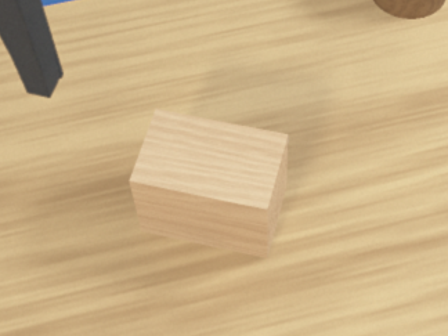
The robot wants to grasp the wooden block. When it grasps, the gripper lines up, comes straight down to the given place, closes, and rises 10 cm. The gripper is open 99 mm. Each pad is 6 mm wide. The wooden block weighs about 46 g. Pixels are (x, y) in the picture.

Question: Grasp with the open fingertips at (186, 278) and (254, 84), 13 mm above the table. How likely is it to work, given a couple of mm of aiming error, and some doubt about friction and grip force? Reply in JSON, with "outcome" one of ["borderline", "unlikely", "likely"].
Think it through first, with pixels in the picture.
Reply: Way in: clear.
The fingers overlap it by 27 mm from their tips.
Width at the pads: 34 mm
Once gripped, the pads press on it head-on.
Weight: about 46 g
Center of mass: (212, 184), 2 mm horizontally from the middle of where it's gripped
The pads can hold that.
Answer: {"outcome": "likely"}
